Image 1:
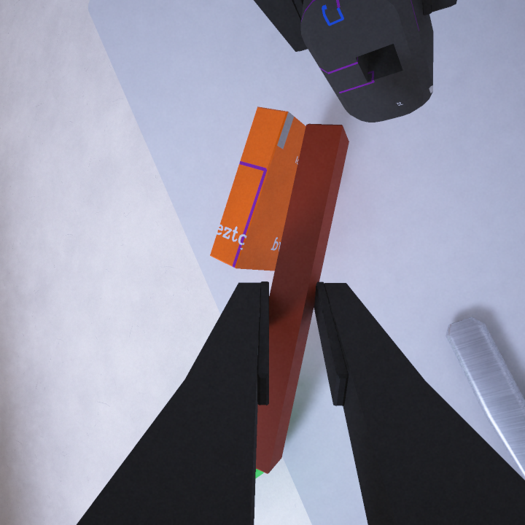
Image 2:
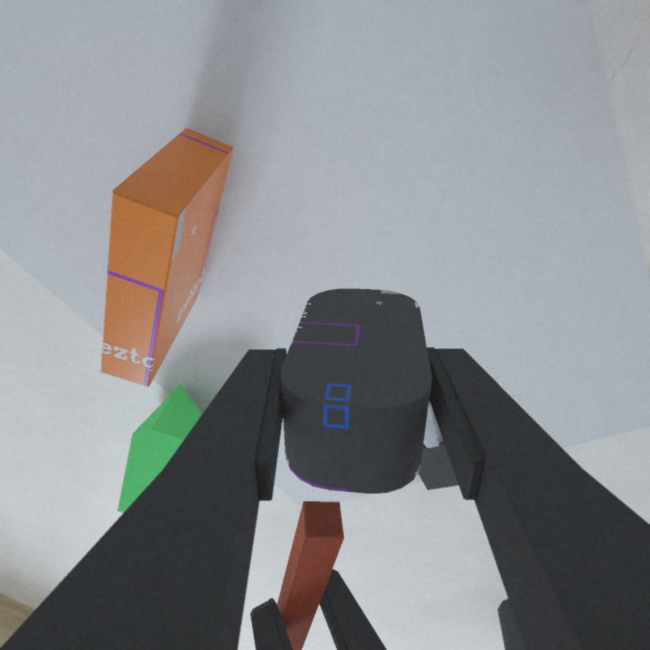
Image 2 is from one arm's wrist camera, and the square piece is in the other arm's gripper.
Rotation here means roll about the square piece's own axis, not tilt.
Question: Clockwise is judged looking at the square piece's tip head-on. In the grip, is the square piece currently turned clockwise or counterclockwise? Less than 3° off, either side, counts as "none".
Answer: clockwise

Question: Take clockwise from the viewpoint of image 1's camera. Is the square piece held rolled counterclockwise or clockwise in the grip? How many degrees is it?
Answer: 22° counterclockwise

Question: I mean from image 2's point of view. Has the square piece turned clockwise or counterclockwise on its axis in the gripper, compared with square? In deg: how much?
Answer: 22° clockwise
